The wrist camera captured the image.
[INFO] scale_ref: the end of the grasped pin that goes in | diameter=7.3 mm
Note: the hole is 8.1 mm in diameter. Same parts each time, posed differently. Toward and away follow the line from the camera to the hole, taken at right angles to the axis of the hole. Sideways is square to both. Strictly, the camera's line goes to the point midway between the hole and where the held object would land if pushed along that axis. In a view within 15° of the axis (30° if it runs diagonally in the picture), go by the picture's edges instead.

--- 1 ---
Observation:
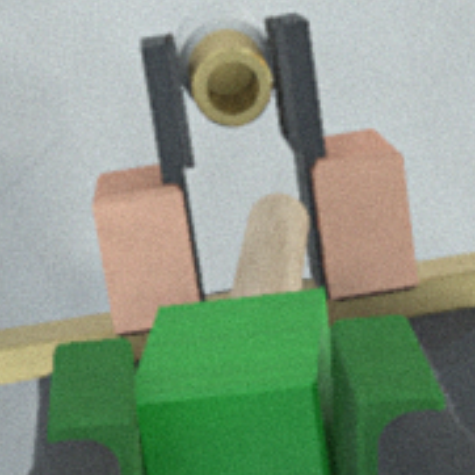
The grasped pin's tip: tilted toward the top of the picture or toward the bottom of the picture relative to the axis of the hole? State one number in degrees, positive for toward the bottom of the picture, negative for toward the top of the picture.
-1
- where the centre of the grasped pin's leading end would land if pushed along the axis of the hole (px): (242, 111)
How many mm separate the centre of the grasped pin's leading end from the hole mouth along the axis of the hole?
Hard to tell when looking along the axis: roughly 39 to 65 mm. A look from the side would settle it.

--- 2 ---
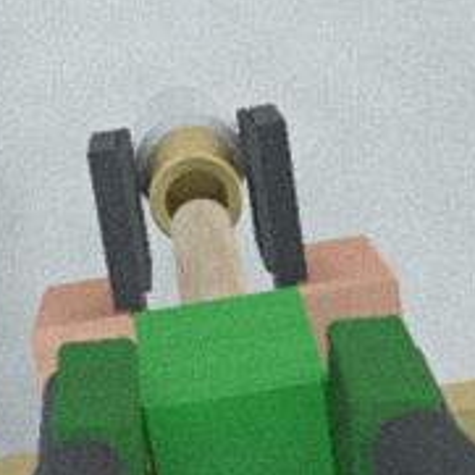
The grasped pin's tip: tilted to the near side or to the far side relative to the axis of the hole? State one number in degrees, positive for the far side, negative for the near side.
0
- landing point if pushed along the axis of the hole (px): (196, 200)
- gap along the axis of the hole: 11.9 mm

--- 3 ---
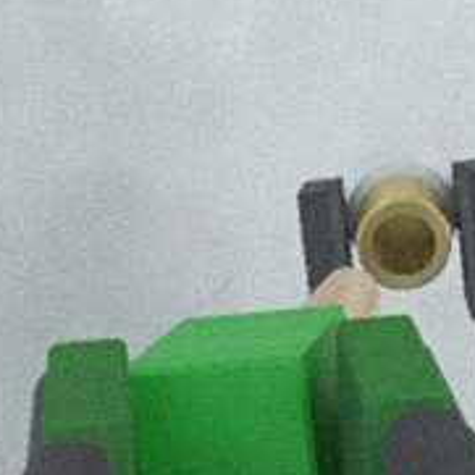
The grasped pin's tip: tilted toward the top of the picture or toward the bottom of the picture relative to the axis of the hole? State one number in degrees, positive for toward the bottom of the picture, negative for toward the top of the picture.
+4
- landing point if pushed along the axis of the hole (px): (351, 273)
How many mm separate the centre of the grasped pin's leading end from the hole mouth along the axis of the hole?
Hard to tell when looking along the axis: roughly 0 to 18 mm. A look from the side would settle it.

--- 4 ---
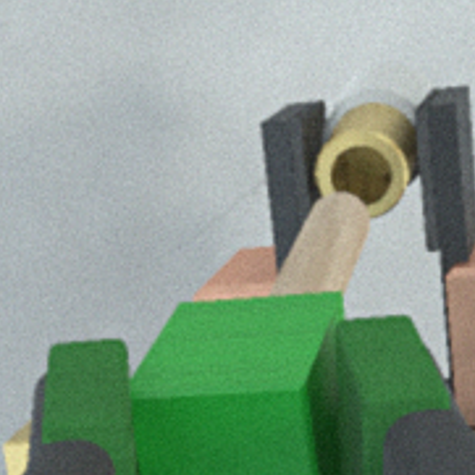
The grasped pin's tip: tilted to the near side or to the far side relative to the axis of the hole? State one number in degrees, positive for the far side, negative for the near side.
0
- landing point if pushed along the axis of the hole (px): (361, 175)
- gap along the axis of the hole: 19.9 mm

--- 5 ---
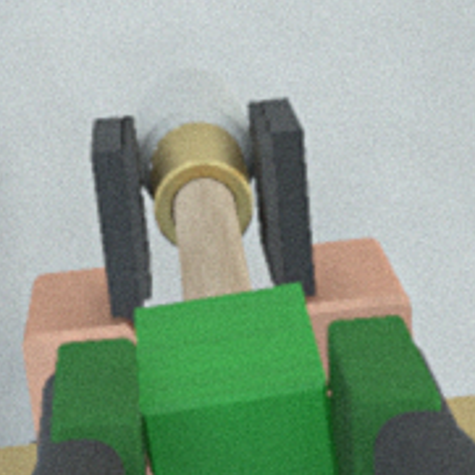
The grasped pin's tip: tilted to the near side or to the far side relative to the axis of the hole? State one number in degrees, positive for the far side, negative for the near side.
+2
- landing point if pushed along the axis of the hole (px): (204, 206)
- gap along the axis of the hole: 0.6 mm

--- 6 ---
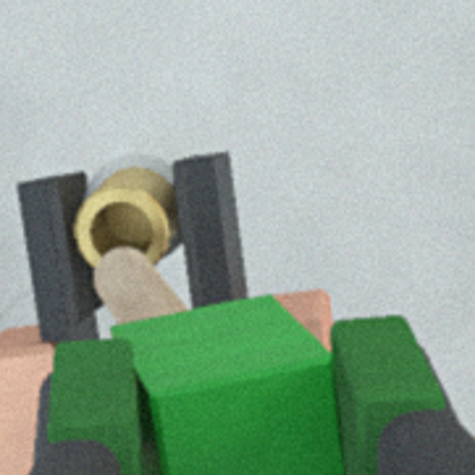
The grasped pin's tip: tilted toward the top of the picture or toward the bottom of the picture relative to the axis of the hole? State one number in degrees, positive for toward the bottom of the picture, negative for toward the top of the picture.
0
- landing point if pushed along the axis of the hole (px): (136, 257)
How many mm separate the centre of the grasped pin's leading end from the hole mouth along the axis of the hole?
Hard to tell when looking along the axis: roughly 0 to 18 mm. A look from the side would settle it.

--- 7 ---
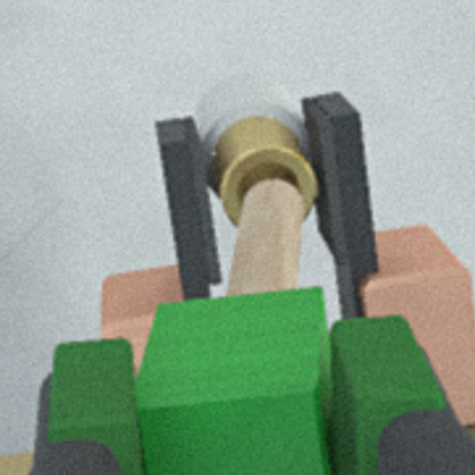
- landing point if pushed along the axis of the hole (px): (264, 182)
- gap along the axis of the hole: 10.8 mm

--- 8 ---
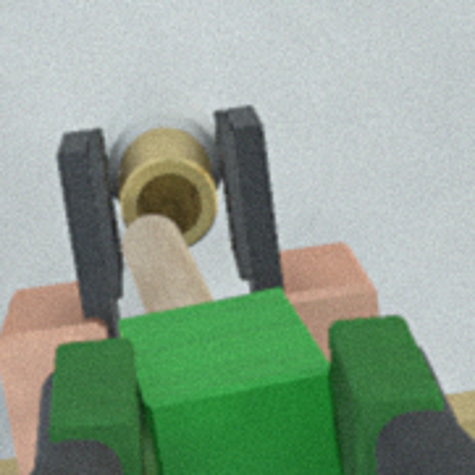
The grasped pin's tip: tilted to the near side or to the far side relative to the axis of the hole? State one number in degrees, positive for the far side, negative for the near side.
+2
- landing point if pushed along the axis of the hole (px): (151, 231)
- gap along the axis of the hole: 5.1 mm
